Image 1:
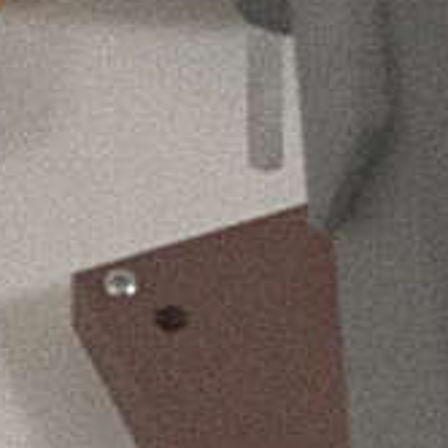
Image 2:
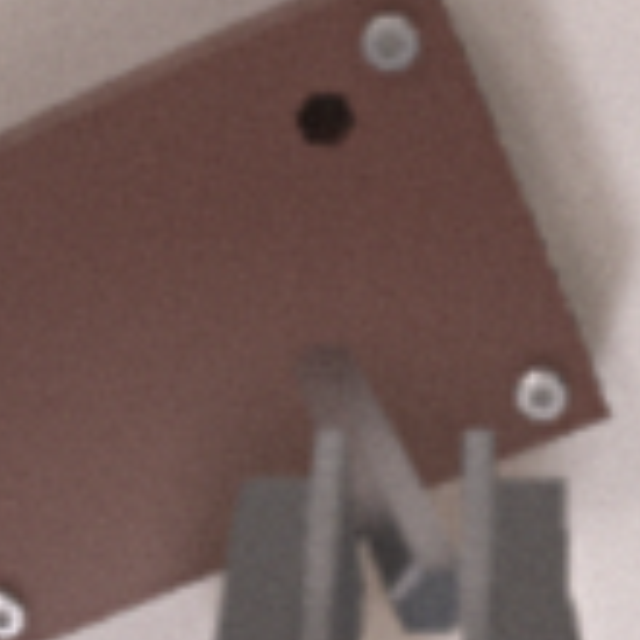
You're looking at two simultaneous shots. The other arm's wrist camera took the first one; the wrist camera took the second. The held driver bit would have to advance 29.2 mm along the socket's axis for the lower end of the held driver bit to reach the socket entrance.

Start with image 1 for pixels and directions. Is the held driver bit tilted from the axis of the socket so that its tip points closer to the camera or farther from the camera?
closer
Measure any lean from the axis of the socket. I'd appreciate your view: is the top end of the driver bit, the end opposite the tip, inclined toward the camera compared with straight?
No
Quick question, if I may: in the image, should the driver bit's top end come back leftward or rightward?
It should come back 3° rightward.
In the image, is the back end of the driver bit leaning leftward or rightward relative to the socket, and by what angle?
Leftward, 3°
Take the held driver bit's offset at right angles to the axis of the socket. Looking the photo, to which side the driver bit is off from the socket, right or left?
Right
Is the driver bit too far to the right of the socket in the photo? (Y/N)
Y
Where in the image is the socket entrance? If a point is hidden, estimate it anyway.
(170, 318)
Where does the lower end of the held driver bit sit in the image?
(265, 163)
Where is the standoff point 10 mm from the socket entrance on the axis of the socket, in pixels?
(172, 267)
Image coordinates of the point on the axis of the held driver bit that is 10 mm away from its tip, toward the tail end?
(265, 98)
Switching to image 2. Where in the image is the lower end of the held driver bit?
(324, 370)
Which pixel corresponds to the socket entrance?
(325, 119)
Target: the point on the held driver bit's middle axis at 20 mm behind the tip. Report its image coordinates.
(374, 475)
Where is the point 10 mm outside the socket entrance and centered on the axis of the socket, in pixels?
(323, 148)
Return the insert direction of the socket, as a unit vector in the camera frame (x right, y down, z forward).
[-0.09, -0.53, 0.84]
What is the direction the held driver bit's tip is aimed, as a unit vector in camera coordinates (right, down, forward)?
[-0.27, -0.49, 0.83]
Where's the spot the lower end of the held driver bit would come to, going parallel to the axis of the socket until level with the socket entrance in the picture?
(329, 248)
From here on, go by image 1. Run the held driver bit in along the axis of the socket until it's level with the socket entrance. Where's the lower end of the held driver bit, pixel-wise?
(255, 318)
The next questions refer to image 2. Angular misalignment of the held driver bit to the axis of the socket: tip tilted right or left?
left
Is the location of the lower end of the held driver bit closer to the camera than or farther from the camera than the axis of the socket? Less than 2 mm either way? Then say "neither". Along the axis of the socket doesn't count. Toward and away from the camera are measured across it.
farther
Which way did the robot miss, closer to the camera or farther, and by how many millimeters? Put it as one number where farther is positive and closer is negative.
+12 mm
